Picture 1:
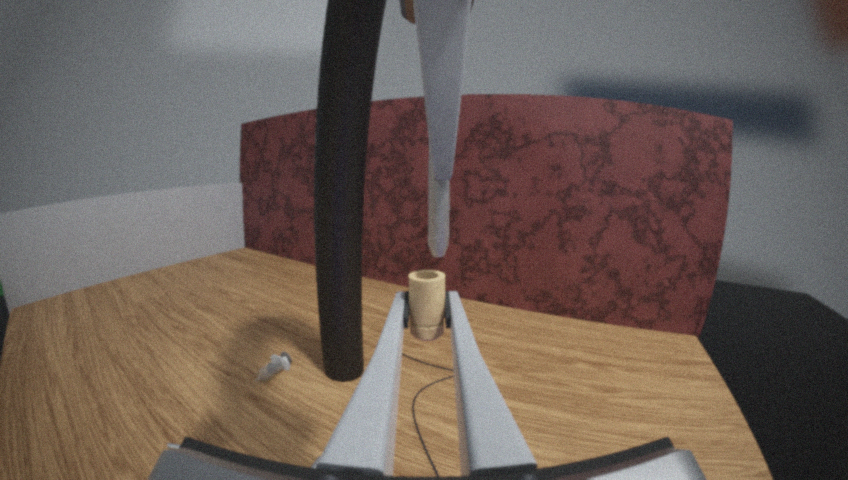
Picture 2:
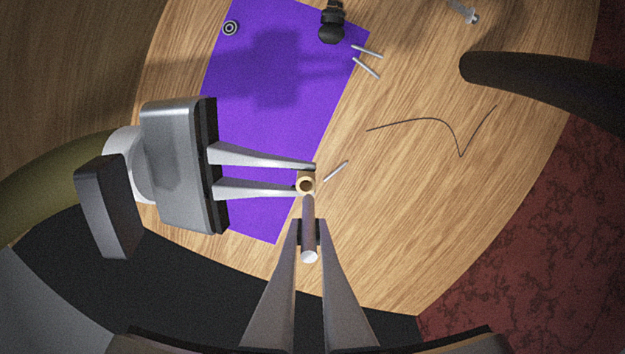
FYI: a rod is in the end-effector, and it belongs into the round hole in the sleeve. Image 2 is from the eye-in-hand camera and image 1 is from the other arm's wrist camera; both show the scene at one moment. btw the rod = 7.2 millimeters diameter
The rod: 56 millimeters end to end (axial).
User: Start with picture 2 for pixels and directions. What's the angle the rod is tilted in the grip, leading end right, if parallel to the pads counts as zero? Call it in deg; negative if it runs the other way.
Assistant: 0

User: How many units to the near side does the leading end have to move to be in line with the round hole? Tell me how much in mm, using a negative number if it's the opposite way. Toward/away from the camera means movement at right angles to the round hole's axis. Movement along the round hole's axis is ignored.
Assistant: 4.0

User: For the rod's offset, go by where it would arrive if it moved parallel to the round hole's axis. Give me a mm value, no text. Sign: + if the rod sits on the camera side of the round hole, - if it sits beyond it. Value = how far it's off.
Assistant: -4.0

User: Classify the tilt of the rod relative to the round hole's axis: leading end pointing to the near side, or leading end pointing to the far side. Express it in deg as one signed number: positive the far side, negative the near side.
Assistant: 0
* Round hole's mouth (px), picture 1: (426, 275)
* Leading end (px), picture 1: (438, 255)
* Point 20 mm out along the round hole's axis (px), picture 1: (426, 219)
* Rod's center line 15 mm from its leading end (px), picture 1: (438, 213)
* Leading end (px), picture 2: (308, 196)
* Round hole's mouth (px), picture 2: (305, 185)
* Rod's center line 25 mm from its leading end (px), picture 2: (308, 218)
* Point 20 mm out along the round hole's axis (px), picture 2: (305, 200)
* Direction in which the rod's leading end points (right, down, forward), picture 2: [-0.03, -0.39, 0.92]
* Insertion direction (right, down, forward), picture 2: [-0.02, -0.39, 0.92]
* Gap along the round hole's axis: 7.0 mm
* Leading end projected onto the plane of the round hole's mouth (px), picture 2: (308, 191)
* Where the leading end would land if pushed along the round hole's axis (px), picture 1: (438, 273)

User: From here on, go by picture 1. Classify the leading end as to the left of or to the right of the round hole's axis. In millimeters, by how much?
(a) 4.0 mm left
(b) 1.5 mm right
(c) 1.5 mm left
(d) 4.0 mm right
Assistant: d
